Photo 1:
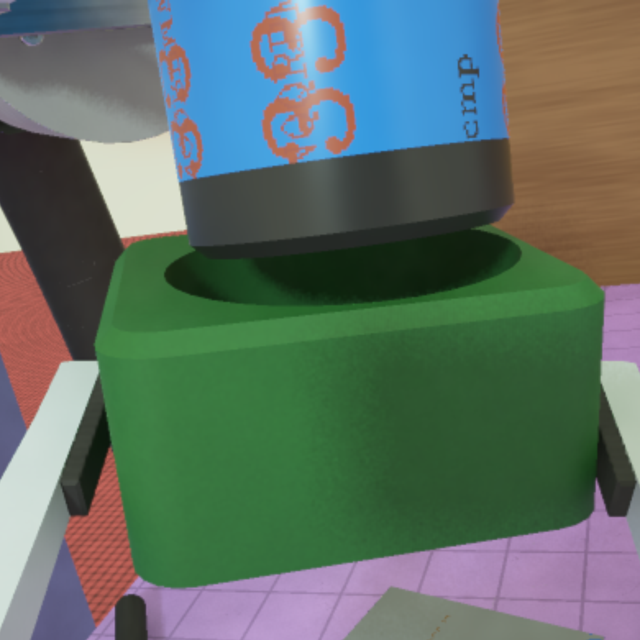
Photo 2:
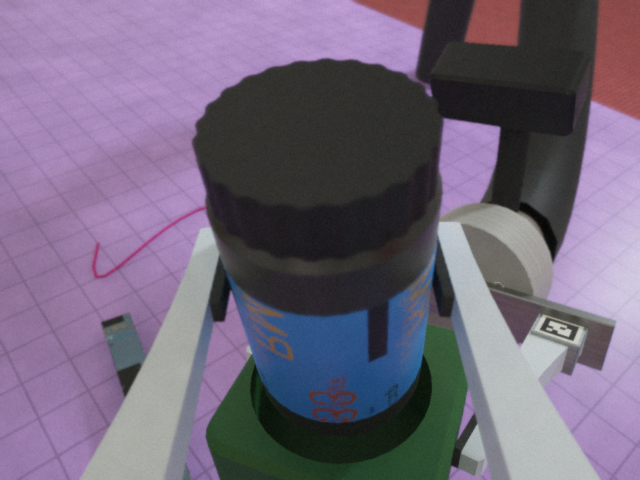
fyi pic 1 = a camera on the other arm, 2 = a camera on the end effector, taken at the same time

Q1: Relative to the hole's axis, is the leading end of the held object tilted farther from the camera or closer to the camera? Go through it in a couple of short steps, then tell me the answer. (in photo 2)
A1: Leading end at (339, 360)
50 mm back along its center line: (328, 241)
If it were straight, that would be at (332, 217)
The difference has a component of 21.4 px closer to the camera
At about 2.78 px/mm, that's 21.4 / 2.78 = 7.7 mm
Its tail end leans asin(7.7 / 50) = 9° that way, so its leading end points farther from the camera
Answer: farther

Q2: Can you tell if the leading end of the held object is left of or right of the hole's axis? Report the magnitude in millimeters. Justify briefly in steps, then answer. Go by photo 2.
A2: Leading end at (339, 360), hole at (340, 377)
Gap along the axis ≈ 3.3 mm
Pushed straight in, it lands at (340, 368)
Its miss has a component of 0.6 px right
Scale that way ≈ 3.53 px/mm
Offset = 0.6 / 3.53 = 0.2 mm
Answer: 0.2 mm right

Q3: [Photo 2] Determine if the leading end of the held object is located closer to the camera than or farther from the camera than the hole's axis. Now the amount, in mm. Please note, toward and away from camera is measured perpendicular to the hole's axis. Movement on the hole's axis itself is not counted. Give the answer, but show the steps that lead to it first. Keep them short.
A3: Photo 2: leading end at (339, 360), hole at (340, 377)
Photo 1: leading end at (352, 237), hole at (342, 256)
Let g be the gap along the axis, d the offset away from photo 2's camera, and s the offset to the right in photo 2
s ≈ 0.2 mm
In photo 2 it looks 4.6 mm out along the axis: 0.6 g + 0.8 d = 4.6
In photo 1 it looks 2.6 mm out along the axis: 0.98 g - 0.18 d - 0.12 s = 2.6
Solving: g = 3.3 mm, d = 3.3 mm
Answer: 3.3 mm farther

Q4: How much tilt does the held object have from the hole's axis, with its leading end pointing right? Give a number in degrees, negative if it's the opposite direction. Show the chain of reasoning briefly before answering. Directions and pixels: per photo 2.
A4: Leading end at (339, 360)
50 mm back along its center line: (328, 241)
If it were straight, that would be at (332, 217)
The difference has a component of 4.9 px left
At about 4.58 px/mm, that's 4.9 / 4.58 = 1.1 mm
Its tail end leans asin(1.1 / 50) = 1° that way, so its leading end points right
Answer: 1
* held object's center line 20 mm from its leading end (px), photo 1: (334, 87)
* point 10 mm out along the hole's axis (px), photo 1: (337, 186)
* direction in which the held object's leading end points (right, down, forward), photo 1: [0.13, 0.97, 0.23]
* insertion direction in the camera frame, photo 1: [0.06, 0.93, 0.36]
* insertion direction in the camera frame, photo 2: [0.05, 0.78, 0.62]
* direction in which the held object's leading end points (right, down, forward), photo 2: [0.07, 0.68, 0.73]
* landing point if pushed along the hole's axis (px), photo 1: (354, 260)

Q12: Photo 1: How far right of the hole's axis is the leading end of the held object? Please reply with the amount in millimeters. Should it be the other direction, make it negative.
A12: 1.7

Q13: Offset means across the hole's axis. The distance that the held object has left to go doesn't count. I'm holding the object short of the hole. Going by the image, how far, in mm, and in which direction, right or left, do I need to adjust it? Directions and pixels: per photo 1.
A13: 1.7 mm, left
